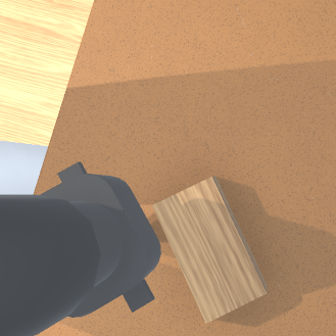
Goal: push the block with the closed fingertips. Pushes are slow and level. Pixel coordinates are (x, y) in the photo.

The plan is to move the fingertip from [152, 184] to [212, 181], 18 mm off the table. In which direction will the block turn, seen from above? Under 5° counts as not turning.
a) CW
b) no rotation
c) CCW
a
